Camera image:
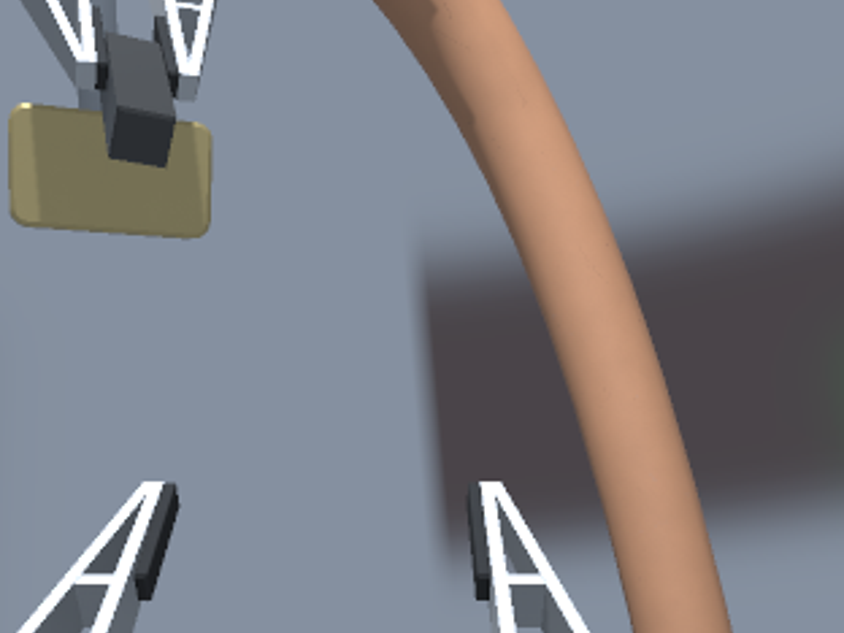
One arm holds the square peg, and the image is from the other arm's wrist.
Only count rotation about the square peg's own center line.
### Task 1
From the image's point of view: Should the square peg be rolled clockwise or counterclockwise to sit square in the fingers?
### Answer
Counterclockwise
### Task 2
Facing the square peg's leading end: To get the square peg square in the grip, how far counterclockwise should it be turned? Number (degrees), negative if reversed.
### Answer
5
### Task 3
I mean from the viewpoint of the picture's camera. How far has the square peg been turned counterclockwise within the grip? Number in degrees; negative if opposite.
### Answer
-5
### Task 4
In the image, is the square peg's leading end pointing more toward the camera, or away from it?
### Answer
Toward
